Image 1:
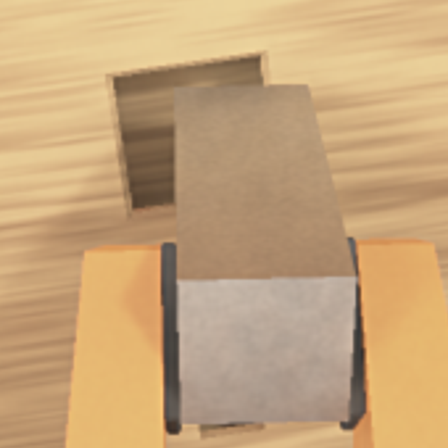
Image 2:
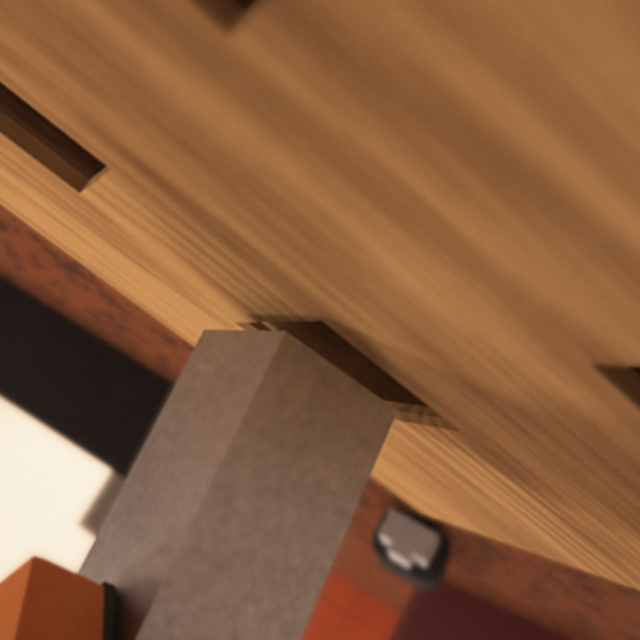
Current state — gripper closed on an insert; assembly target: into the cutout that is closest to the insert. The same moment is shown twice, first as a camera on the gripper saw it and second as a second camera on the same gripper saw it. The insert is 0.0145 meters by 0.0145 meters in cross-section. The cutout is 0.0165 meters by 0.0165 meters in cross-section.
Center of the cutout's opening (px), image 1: (195, 138)
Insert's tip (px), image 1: (240, 146)
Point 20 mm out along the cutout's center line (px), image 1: (213, 211)
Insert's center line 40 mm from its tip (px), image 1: (264, 346)
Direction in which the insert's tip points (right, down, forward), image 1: [0.00, -0.52, 0.86]
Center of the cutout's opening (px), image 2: (339, 373)
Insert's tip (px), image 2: (296, 368)
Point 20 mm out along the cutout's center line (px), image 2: (236, 551)
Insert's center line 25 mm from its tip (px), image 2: (177, 617)
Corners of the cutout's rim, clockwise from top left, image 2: (242, 326), (323, 325), (450, 426), (350, 409)
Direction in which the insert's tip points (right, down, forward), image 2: [0.45, -0.85, 0.28]
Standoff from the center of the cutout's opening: 2.5 mm
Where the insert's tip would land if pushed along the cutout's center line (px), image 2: (308, 346)
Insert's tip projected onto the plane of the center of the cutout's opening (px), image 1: (238, 138)
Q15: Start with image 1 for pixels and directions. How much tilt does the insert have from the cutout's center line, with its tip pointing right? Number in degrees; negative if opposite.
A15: 5
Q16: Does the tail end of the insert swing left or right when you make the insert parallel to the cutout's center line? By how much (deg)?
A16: Right, 5 degrees
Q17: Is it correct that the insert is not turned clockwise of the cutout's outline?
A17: No
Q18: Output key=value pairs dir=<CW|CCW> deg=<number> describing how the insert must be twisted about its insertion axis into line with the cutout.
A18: dir=CCW deg=6
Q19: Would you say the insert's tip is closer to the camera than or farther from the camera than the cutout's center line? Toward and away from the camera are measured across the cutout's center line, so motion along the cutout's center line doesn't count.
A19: Farther
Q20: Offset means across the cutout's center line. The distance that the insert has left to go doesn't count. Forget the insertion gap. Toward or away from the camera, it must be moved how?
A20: Toward the camera
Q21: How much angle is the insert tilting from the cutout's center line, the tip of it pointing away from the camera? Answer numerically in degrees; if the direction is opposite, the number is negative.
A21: -2
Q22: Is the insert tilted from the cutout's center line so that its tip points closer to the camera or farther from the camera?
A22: Closer
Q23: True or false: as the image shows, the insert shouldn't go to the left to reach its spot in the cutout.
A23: False
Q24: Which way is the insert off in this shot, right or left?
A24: It's off to the right.
